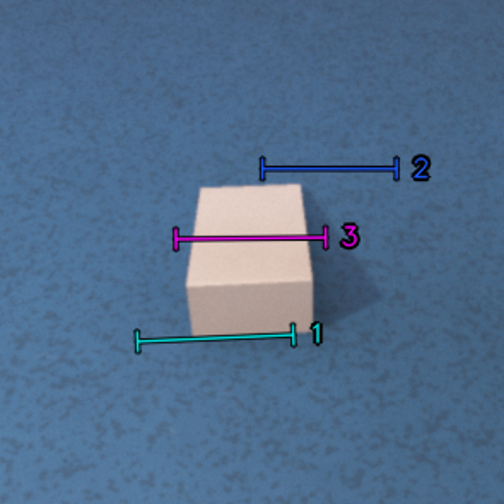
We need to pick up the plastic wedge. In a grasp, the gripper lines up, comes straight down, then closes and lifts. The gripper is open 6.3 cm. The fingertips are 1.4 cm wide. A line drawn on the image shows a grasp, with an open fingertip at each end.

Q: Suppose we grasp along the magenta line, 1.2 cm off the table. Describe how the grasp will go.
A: It's held firmly, and lifts cleanly.
